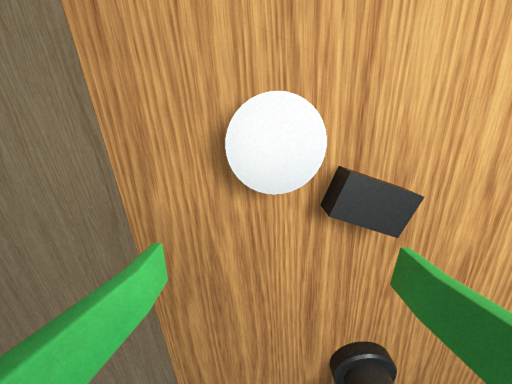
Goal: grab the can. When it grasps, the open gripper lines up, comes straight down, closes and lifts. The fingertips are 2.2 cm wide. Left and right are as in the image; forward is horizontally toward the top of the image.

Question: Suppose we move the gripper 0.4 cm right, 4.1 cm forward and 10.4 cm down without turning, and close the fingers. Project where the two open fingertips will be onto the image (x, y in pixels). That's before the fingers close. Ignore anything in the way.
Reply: [214, 150] and [335, 151]

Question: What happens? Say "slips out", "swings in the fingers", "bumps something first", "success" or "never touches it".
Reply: success
